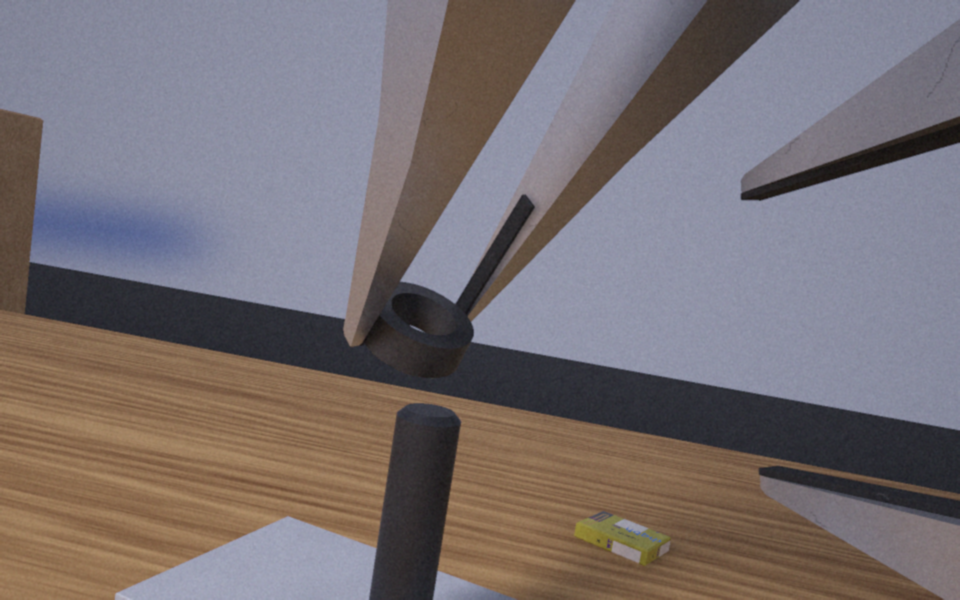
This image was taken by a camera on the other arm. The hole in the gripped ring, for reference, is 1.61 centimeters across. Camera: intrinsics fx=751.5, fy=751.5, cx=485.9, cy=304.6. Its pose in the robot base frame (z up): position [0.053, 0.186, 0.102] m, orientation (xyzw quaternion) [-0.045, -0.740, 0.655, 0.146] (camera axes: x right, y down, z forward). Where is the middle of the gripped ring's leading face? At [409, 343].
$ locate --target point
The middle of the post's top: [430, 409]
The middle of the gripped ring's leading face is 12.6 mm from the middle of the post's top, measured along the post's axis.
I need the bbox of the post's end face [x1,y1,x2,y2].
[405, 403, 454, 417]
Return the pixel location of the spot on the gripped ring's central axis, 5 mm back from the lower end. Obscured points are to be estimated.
[417, 326]
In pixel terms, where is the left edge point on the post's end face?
[405, 406]
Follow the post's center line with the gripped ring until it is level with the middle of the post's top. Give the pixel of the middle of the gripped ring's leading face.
[401, 395]
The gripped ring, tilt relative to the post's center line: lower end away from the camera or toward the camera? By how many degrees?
23° away
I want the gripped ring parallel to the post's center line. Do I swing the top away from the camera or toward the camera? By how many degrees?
23° away
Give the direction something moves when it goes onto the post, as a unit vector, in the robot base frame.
[0.00, 0.00, -1.00]
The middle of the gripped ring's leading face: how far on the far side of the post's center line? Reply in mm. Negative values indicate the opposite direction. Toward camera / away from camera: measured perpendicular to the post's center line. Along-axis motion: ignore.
10.1
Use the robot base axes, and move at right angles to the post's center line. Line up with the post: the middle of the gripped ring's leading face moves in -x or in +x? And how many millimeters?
4.8 mm -x
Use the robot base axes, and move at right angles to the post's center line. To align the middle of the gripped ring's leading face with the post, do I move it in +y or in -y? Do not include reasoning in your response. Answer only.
+y
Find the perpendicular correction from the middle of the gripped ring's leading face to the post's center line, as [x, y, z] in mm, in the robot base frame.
[-4.8, 11.3, 0.0]
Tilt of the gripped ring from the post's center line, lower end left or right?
left
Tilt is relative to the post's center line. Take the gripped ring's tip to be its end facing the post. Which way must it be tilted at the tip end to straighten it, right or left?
right
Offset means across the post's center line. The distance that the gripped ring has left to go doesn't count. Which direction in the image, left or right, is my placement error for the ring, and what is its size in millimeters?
Left, 7.0 mm
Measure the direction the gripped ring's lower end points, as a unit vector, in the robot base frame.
[0.18, -0.42, -0.89]
